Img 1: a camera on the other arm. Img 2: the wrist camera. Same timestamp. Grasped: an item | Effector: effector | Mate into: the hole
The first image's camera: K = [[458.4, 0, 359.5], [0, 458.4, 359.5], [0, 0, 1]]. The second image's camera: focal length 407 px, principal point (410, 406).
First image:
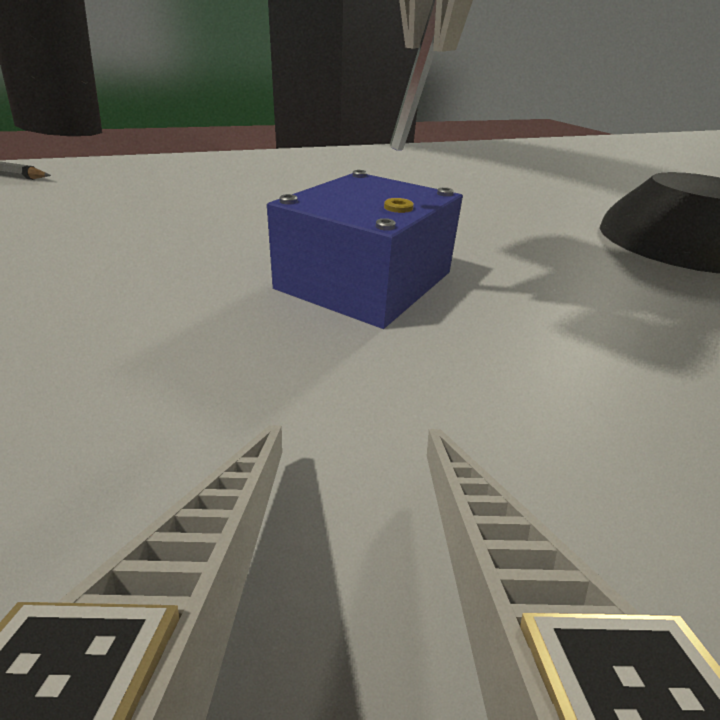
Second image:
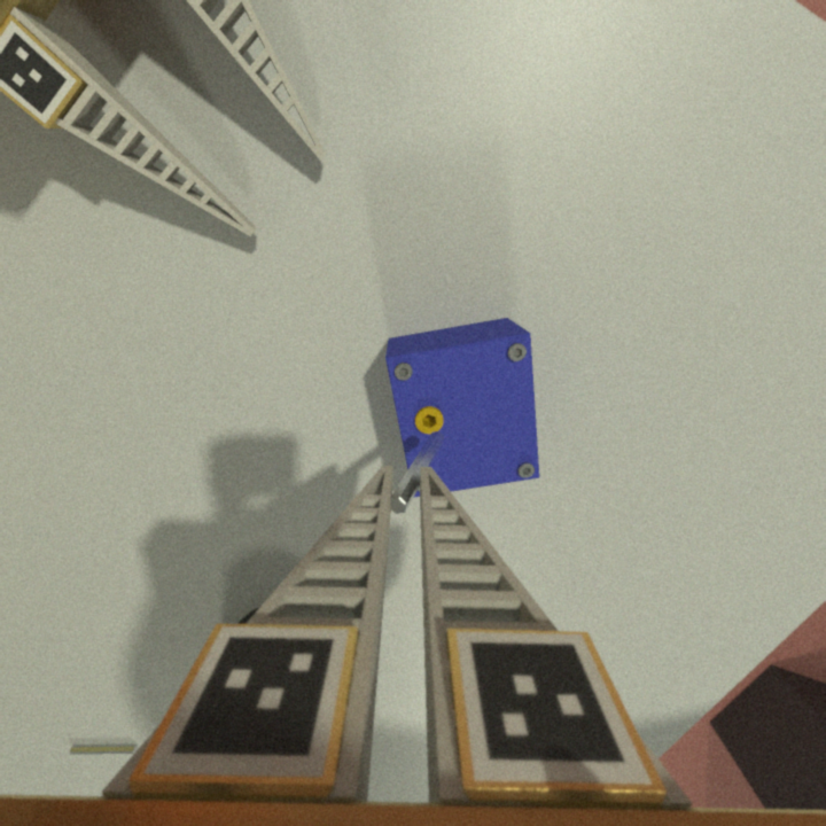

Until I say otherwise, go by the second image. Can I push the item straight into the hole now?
No. Tilt the item's rear end 17° right and 5° away from the camera, pivoting on its tip. Roll it 22° counterclockwise, as seen from its rear end. Shift the item 2 mm left and 2 mm away from the camera. Then guide it straight in.
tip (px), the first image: (396, 147)
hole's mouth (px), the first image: (399, 201)
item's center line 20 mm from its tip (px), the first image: (416, 82)
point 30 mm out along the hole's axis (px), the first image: (408, 105)
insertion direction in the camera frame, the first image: [-0.05, 0.81, 0.59]
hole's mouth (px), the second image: (429, 421)
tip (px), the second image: (437, 437)
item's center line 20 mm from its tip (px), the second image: (421, 465)
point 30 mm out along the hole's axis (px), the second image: (435, 462)
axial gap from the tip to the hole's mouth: 18 mm
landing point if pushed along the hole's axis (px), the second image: (433, 415)
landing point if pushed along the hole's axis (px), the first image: (391, 202)
